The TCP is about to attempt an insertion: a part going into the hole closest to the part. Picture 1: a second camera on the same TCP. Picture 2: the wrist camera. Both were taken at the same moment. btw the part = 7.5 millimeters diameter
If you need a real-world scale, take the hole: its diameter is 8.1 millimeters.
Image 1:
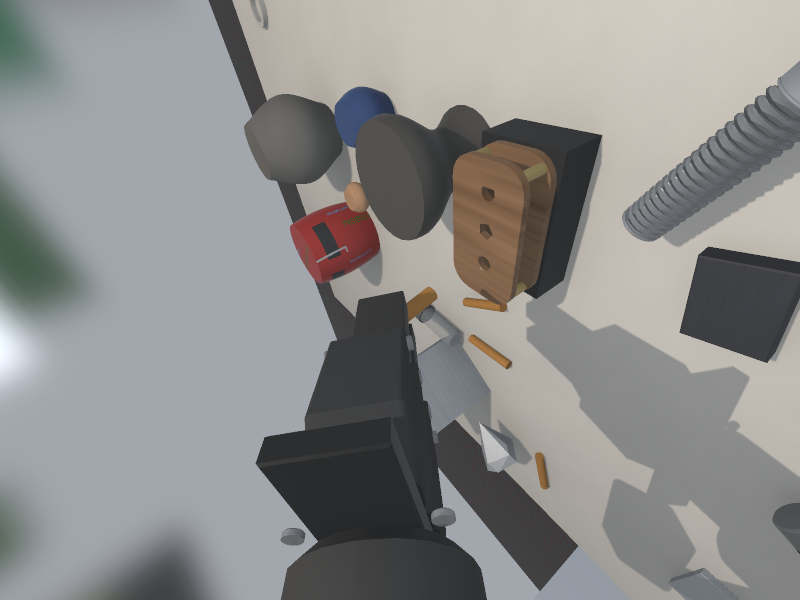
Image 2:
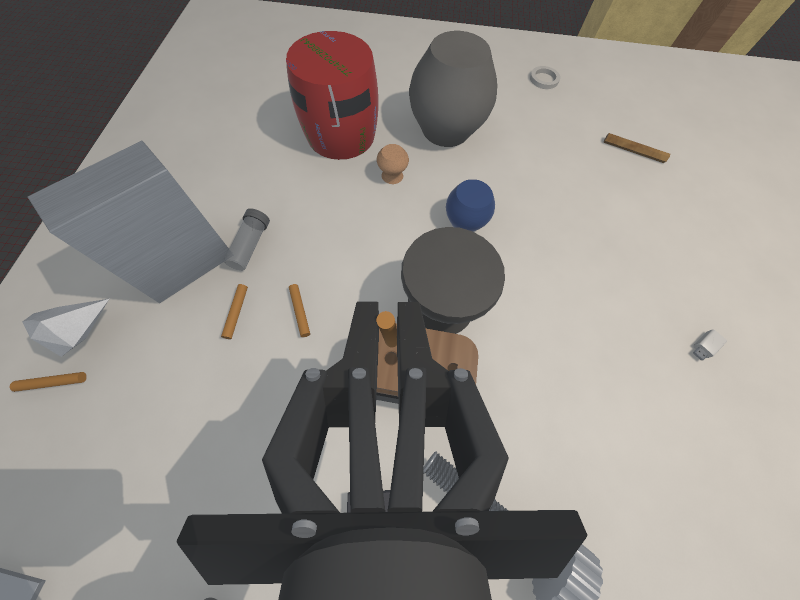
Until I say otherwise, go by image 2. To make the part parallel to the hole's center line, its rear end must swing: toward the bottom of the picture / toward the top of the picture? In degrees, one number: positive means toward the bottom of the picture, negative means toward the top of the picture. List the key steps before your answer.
Tip at (391, 340)
30 mm back along its center line: (387, 327)
If it were straight, that would be at (392, 320)
The difference has a component of 6.4 px toward the bottom of the picture
At about 2.11 px/mm, that's 6.4 / 2.11 = 3.0 mm
Its rear end leans asin(3.0 / 30) = 6° that way, so its tip points toward the top of the picture
=> -6

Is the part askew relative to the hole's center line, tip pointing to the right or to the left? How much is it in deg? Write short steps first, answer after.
Tip at (391, 340)
30 mm back along its center line: (387, 327)
If it were straight, that would be at (392, 320)
The difference has a component of 4.9 px to the left
At about 2.24 px/mm, that's 4.9 / 2.24 = 2.2 mm
Its rear end leans asin(2.2 / 30) = 4° that way, so its tip points to the right
=> Right, 4°

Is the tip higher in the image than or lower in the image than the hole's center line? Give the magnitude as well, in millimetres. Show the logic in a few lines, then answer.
Tip at (391, 340), hole at (391, 357)
Gap along the axis ≈ 33.9 mm
Pushed straight in, it lands at (391, 356)
Its miss has a component of 1.3 px toward the top of the picture
Scale that way ≈ 1.59 px/mm
Offset = 1.3 / 1.59 = 0.8 mm
=> Higher, 0.8 mm

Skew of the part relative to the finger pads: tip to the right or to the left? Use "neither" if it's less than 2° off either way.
Right

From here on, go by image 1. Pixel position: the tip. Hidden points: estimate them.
(431, 293)

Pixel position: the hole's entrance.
(483, 264)

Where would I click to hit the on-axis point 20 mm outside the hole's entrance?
(454, 281)

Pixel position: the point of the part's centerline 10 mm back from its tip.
(417, 304)

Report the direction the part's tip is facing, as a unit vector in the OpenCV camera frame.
[0.73, -0.55, 0.40]

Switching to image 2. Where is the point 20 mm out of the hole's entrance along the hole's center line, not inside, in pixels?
(391, 349)

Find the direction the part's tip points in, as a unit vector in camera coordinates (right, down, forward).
[0.04, 0.31, 0.95]

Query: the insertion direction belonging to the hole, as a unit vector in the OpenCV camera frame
[-0.04, 0.40, 0.91]

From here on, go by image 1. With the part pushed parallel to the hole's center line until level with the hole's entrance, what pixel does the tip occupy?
(482, 263)
